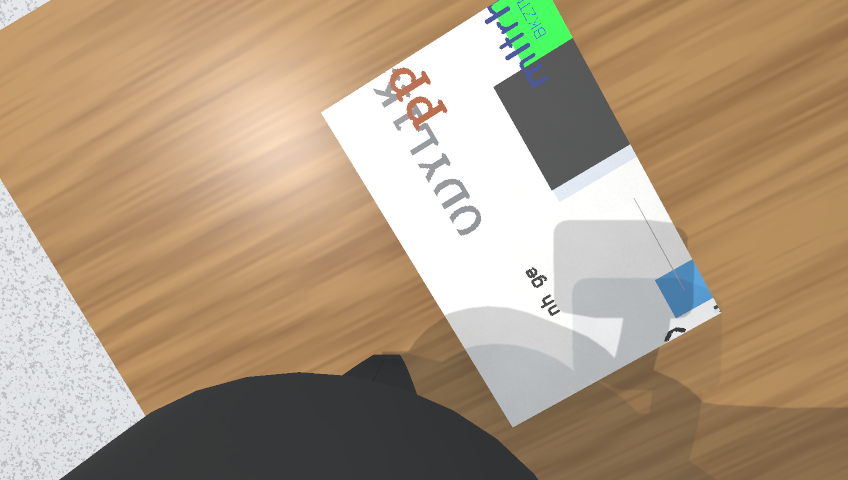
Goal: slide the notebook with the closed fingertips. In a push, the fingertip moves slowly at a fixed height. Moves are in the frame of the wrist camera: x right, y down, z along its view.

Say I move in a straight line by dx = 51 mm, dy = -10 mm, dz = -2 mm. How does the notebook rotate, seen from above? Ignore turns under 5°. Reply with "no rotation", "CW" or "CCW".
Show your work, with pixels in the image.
The push goes from (387, 363) to (516, 337).
In the image, it goes mostly right.
The center of mass is at (520, 214).
The push's line passes below the center of mass.
Pushing right, below the center of mass, turns it counterclockwise.
Answer: CCW

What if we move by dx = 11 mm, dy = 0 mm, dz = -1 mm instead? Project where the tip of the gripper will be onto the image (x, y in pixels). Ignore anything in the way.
(414, 364)

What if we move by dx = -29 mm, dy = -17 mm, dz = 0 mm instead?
(314, 319)
